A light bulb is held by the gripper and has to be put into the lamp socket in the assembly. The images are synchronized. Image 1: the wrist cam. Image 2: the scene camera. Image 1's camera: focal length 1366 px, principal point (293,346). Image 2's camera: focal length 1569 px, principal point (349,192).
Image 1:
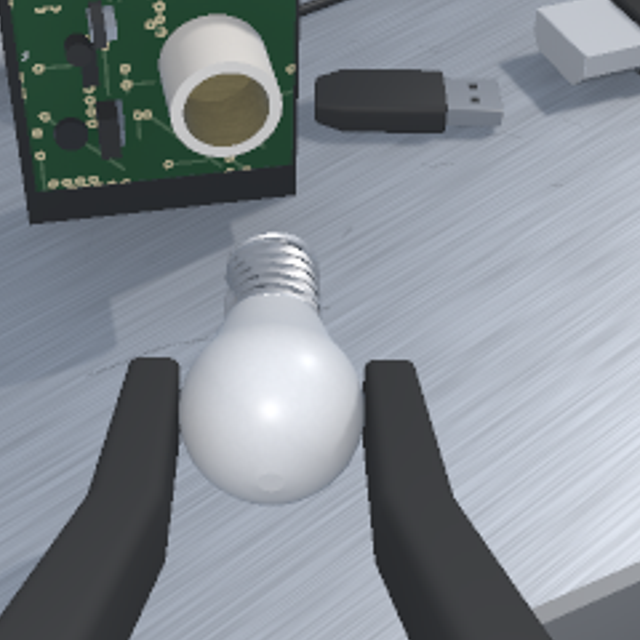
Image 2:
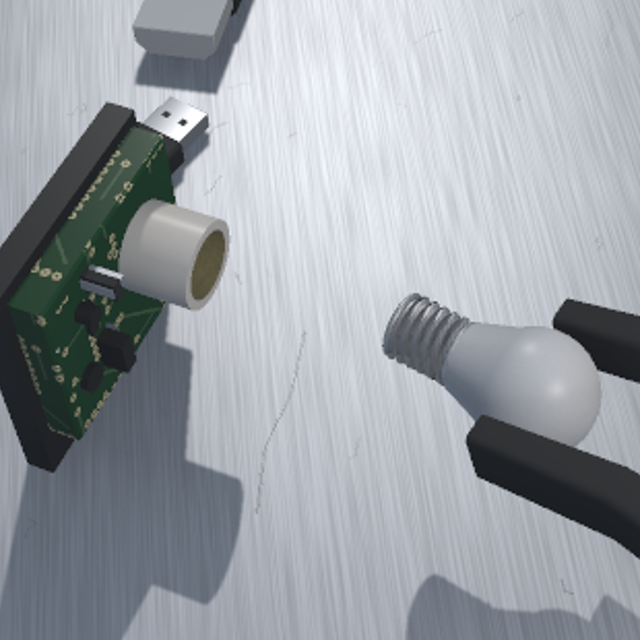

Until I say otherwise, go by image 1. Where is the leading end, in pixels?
(273,265)

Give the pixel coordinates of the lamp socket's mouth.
(226,110)

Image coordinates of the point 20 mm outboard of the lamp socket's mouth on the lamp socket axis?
(247,181)

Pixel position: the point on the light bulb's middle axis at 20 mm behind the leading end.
(272,361)

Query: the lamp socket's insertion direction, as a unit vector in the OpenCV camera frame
[-0.20, -0.69, 0.70]

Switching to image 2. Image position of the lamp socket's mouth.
(208,265)

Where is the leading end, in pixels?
(400,323)

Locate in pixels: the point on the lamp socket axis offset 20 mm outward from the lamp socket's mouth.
(298,293)

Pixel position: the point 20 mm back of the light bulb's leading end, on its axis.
(490,369)

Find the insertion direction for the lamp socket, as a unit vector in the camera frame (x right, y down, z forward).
[-0.92, -0.27, 0.29]

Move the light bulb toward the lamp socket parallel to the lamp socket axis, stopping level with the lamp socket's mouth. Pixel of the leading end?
(207,262)

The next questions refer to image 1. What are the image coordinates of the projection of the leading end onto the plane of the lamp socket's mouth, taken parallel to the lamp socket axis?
(226,106)

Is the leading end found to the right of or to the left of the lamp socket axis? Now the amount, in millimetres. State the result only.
0.2 mm right

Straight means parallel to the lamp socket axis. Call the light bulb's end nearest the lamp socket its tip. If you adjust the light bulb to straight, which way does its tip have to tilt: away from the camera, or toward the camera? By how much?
Toward the camera, 3 degrees

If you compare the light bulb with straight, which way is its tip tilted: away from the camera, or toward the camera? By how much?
Away from the camera, 3 degrees

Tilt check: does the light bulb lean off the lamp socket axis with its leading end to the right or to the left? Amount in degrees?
11° right
